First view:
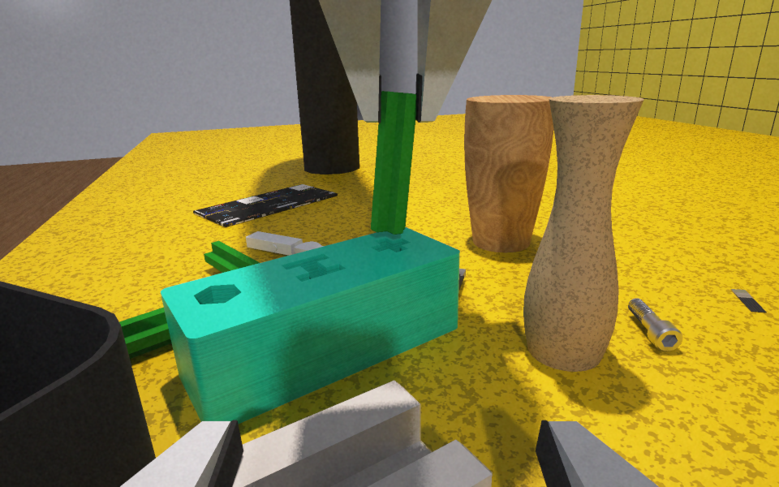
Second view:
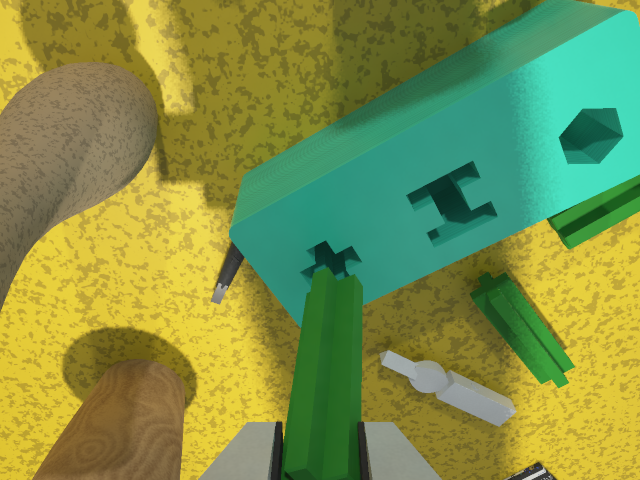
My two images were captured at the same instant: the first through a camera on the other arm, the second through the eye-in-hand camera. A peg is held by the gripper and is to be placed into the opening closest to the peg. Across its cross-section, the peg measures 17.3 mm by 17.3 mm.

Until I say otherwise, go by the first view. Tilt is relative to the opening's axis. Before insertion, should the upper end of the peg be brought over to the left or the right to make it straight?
left
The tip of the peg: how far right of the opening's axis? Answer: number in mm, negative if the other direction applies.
-1.1
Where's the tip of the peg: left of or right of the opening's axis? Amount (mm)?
1.1 mm left
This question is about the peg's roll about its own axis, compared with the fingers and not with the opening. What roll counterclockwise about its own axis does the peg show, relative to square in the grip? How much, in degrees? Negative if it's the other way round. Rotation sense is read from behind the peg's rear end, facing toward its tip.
30
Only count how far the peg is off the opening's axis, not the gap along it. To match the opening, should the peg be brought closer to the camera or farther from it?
Closer
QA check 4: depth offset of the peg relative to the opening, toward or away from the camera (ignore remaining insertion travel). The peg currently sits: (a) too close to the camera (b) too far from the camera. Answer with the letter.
b
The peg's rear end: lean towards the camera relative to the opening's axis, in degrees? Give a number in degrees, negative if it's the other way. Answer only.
-5
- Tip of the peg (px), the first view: [388, 229]
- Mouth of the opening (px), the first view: [390, 244]
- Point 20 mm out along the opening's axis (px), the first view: [389, 205]
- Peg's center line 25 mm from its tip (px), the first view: [392, 179]
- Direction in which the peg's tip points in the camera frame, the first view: [-0.08, 0.95, 0.29]
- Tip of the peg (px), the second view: [334, 288]
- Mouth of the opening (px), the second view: [330, 267]
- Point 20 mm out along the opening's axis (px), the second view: [334, 305]
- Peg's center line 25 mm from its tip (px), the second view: [329, 347]
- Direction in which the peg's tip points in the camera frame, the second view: [0.08, -0.56, 0.82]
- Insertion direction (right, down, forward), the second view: [-0.04, -0.50, 0.86]
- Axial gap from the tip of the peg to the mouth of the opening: 6.5 mm
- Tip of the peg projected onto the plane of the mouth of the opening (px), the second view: [333, 276]
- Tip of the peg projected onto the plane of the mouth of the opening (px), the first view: [388, 242]
